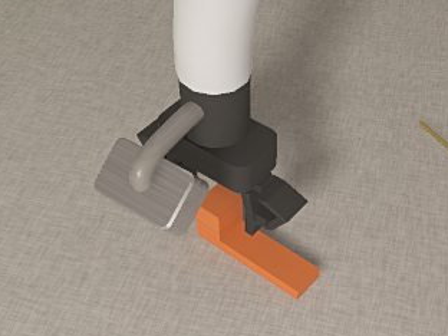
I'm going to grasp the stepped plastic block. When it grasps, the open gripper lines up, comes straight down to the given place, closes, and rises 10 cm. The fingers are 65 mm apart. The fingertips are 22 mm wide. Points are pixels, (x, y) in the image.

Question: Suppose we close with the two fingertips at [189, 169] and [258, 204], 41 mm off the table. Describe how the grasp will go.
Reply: The fingers miss it, and close on air.
